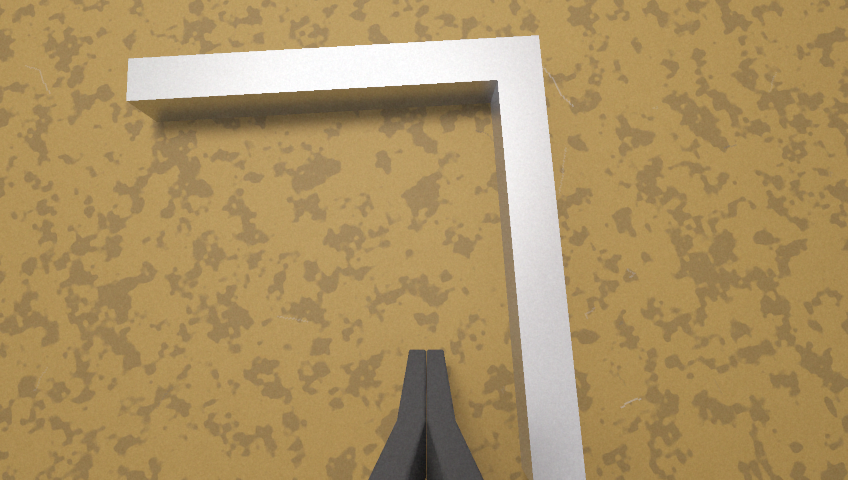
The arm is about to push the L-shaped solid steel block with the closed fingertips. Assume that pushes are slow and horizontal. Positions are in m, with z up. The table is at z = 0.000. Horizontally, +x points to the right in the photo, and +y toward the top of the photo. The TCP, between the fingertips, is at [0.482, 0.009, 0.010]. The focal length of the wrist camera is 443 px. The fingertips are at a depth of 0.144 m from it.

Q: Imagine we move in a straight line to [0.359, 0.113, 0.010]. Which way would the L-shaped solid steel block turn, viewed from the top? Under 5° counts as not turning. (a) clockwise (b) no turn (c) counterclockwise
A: b
